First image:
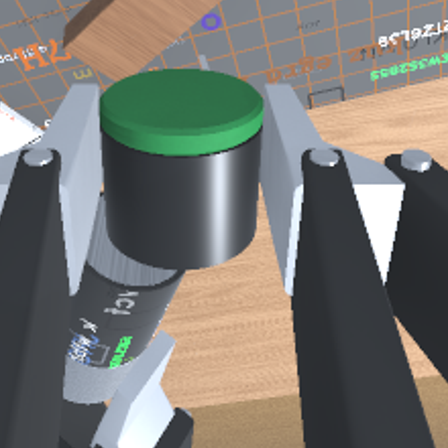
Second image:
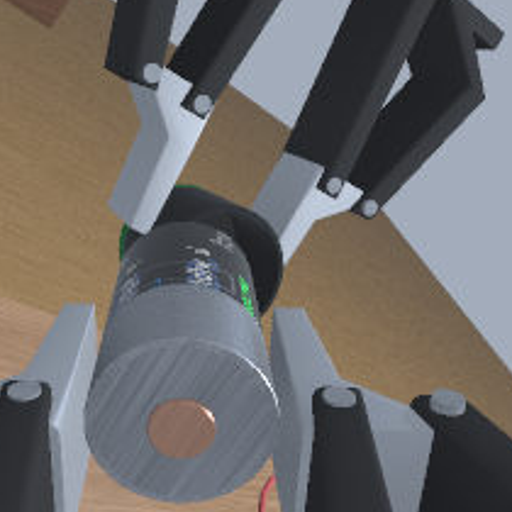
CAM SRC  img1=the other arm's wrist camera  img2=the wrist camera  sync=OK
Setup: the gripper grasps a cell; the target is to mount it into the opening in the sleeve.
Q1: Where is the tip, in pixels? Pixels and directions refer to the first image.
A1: (132, 235)
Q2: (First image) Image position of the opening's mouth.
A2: (181, 222)
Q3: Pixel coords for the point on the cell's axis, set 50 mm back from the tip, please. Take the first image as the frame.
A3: (94, 334)
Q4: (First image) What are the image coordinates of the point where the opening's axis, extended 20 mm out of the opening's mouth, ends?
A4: (181, 286)
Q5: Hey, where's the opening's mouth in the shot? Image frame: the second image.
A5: (222, 275)
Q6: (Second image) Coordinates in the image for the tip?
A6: (184, 285)
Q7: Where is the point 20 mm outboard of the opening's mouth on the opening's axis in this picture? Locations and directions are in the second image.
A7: (257, 299)
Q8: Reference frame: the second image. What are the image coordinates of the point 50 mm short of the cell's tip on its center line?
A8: (182, 392)
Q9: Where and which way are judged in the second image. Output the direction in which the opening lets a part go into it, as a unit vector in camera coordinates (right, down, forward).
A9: [-0.38, -0.34, 0.86]
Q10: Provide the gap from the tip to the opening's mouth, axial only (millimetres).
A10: 8.0 mm
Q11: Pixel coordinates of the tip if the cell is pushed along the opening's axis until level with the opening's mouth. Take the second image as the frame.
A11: (173, 276)
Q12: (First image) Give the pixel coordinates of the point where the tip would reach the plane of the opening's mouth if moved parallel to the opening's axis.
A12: (131, 209)
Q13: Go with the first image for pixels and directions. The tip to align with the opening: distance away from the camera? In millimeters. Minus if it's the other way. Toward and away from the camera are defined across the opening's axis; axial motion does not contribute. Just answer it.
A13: -6.2
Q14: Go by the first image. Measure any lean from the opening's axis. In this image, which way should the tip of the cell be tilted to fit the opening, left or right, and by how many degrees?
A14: Left, 16 degrees
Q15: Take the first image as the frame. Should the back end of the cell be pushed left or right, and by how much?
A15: Right, 16°
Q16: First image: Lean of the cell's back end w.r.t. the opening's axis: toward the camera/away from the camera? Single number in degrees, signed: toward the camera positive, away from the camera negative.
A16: -16
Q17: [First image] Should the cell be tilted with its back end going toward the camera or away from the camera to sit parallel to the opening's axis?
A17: toward
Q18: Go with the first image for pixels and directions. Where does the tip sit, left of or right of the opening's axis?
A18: left
